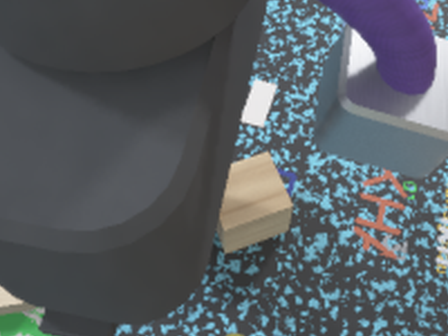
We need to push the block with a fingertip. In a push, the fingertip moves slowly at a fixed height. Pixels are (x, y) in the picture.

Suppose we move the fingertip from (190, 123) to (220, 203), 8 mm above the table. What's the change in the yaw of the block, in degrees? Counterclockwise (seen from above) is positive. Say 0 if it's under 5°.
40
